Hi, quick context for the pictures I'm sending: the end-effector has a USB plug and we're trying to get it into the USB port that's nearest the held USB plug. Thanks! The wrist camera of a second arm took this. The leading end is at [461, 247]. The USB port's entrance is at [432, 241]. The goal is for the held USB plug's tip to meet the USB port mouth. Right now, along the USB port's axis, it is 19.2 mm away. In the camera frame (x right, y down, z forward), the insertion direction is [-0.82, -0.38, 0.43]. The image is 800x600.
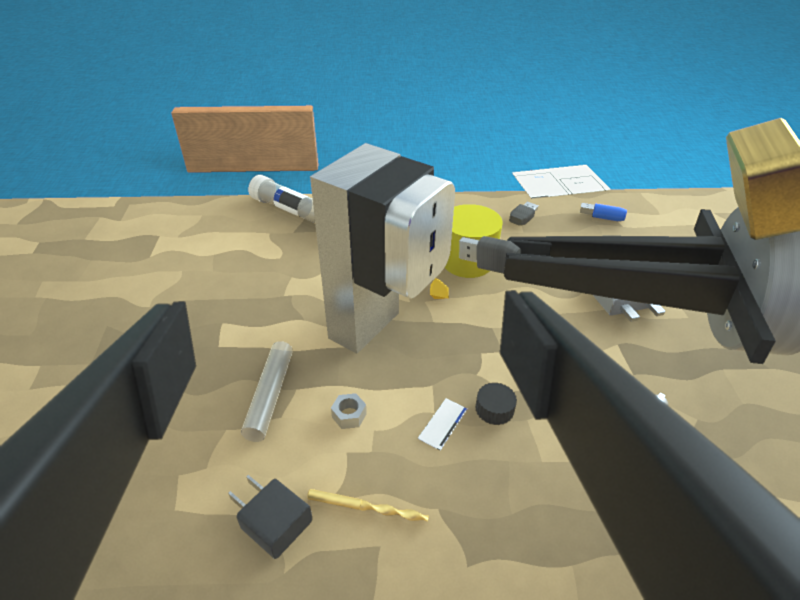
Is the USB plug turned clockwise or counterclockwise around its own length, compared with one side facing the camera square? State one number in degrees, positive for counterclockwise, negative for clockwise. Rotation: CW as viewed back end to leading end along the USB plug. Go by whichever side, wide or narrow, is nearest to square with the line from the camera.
+33
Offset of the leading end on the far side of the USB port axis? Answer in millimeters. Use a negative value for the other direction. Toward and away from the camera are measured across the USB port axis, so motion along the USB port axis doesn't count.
-2
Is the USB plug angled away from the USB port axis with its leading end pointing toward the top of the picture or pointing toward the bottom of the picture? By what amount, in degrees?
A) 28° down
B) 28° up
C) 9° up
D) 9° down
D
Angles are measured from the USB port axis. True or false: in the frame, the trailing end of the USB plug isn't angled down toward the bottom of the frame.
True
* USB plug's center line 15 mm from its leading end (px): [485, 253]
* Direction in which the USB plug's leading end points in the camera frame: [-0.85, -0.24, 0.47]
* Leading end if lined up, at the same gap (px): [460, 252]
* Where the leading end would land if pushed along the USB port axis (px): [432, 236]
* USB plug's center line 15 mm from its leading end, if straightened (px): [484, 256]
